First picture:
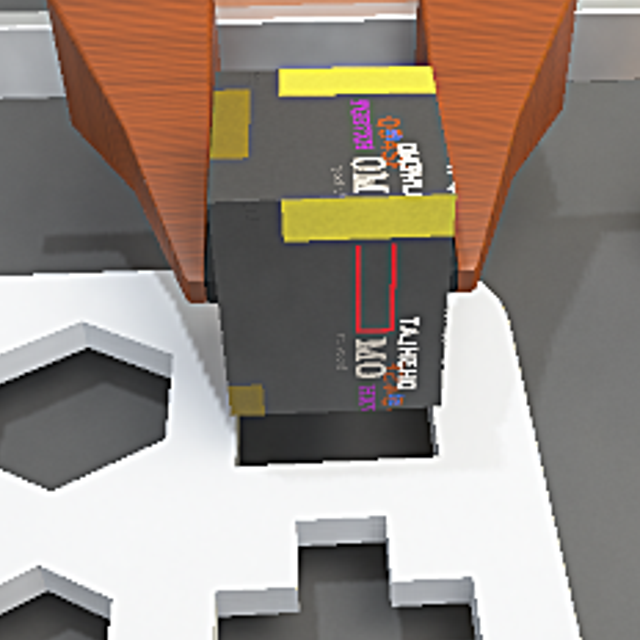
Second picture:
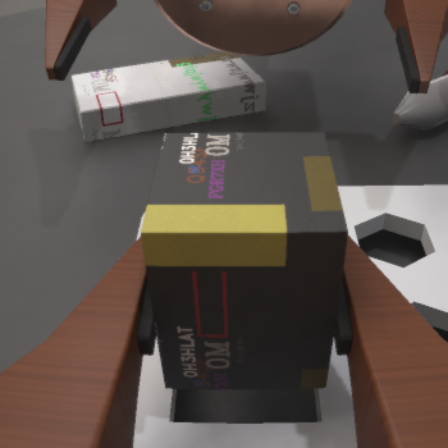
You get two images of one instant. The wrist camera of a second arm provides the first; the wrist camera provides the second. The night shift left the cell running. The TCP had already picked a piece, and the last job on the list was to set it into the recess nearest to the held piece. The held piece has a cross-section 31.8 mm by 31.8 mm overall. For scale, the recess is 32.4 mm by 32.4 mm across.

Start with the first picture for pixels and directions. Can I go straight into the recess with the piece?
Yes. It's lined up and straight, so guide it straight in.
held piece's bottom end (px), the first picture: [332, 338]
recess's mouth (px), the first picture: [333, 388]
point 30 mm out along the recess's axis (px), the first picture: [329, 250]
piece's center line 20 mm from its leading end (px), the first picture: [330, 242]
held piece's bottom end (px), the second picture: [245, 331]
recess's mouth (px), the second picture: [245, 365]
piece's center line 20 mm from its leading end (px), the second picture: [245, 263]
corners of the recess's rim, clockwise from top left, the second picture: [181, 314], [309, 314], [322, 421], [169, 421]
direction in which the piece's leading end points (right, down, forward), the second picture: [0.01, 0.86, 0.50]
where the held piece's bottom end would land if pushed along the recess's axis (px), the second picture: [245, 364]
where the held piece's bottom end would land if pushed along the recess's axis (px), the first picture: [333, 389]
